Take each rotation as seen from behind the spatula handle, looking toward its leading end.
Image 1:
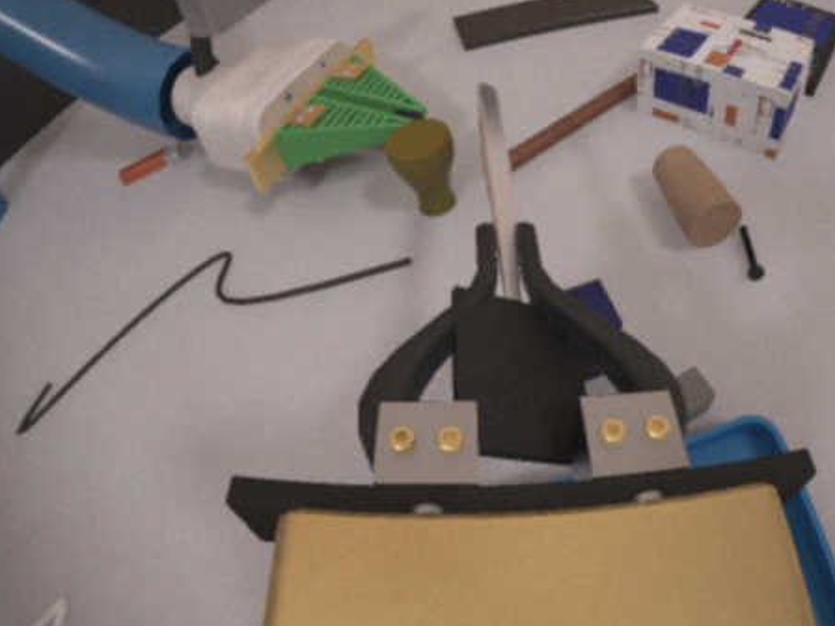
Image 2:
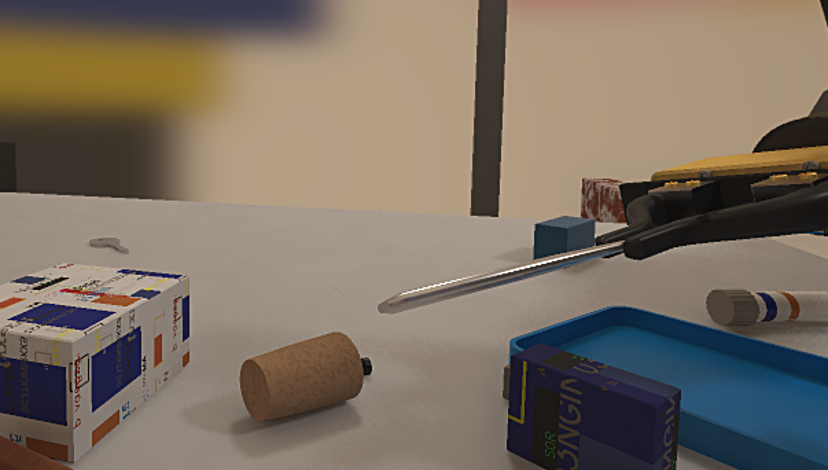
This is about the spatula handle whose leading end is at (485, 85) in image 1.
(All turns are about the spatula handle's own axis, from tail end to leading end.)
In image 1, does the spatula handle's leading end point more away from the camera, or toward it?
away
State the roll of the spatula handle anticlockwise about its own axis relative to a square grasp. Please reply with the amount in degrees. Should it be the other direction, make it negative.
-23
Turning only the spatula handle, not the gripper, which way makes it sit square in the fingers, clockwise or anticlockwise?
anticlockwise
